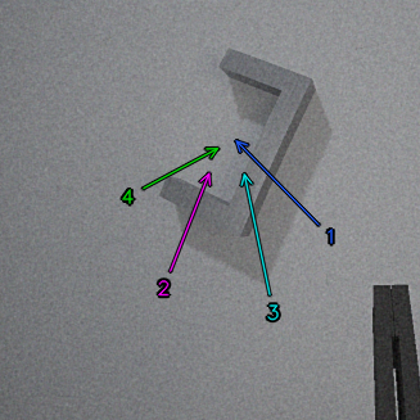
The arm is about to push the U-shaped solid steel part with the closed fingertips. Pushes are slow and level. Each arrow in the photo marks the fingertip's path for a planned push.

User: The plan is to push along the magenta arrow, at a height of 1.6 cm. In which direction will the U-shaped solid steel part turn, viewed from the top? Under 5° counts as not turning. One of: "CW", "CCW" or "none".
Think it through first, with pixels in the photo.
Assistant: The push goes from [170, 271] to [209, 173].
In the photo, it goes mostly up.
The center of mass is at [248, 145].
The push's line passes left of the center of mass.
Pushing up, left of the center of mass, turns it clockwise.
Answer: CW
